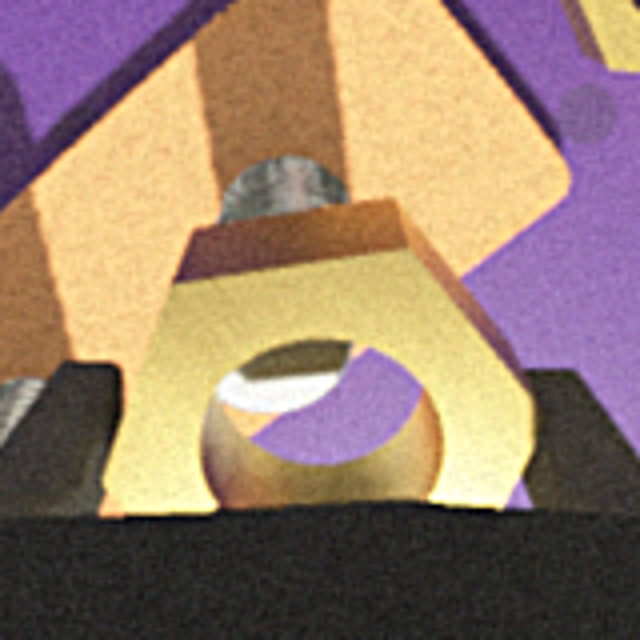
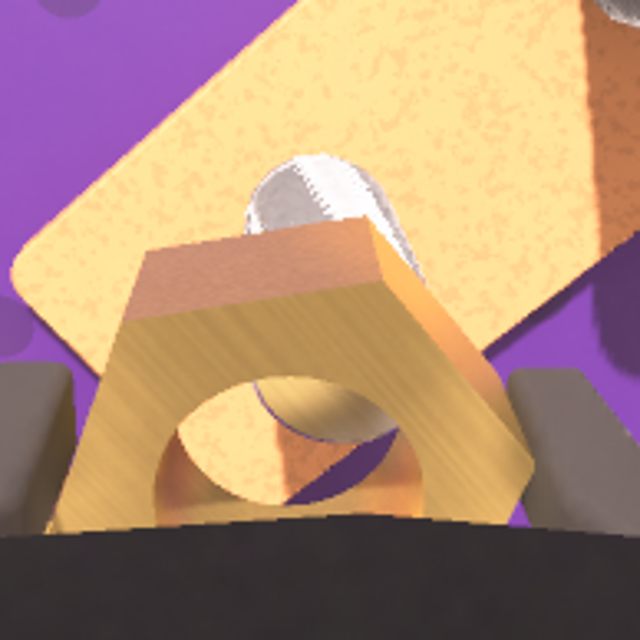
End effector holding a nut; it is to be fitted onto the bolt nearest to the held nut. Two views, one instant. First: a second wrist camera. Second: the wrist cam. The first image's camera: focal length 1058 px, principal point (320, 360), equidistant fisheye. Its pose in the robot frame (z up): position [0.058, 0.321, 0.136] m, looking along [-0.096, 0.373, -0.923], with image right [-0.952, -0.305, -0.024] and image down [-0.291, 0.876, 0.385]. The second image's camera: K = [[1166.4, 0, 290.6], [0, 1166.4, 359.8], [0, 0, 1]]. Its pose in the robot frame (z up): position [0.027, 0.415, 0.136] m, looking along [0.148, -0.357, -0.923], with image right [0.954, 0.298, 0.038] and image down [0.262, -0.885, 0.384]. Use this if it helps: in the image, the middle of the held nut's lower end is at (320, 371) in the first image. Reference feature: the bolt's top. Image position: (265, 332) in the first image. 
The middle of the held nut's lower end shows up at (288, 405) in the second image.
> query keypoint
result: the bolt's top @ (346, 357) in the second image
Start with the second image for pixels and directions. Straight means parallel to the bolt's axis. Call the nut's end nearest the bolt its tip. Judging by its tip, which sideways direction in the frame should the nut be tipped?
Left
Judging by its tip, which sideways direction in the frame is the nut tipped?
Right
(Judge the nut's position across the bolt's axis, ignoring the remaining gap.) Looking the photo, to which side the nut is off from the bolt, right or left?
Left
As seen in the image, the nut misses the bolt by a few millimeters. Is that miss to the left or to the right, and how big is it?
To the left, 7.1 mm
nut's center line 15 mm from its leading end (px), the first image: (321, 429)
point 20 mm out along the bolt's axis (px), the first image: (252, 399)
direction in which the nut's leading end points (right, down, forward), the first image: [-0.01, -0.38, 0.92]
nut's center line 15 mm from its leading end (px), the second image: (288, 472)
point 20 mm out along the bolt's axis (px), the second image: (362, 434)
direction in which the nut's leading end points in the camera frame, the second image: [-0.01, -0.38, 0.92]
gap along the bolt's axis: 12.4 mm
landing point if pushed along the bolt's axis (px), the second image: (284, 360)
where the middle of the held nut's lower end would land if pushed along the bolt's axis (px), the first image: (322, 332)
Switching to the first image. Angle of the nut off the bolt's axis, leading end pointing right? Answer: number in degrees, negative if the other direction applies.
-2
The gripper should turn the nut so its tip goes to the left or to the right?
So the tip goes to the right.
